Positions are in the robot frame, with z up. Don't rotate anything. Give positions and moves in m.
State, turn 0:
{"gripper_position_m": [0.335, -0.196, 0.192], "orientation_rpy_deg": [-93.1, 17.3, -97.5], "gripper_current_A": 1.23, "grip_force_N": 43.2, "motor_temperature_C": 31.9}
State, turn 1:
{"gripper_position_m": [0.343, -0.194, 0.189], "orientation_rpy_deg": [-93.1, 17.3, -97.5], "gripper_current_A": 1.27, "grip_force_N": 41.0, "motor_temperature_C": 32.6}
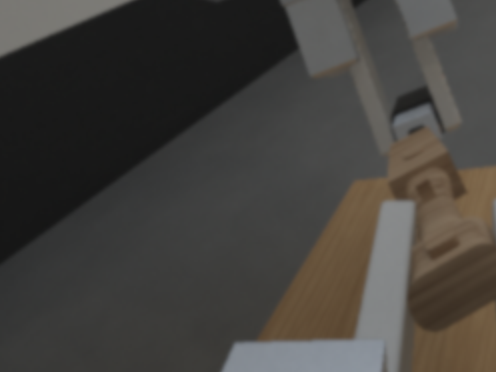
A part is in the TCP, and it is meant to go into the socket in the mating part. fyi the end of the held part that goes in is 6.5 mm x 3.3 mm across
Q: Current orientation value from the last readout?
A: [-93.1, 17.3, -97.5]
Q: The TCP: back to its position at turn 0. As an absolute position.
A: [0.335, -0.196, 0.192]
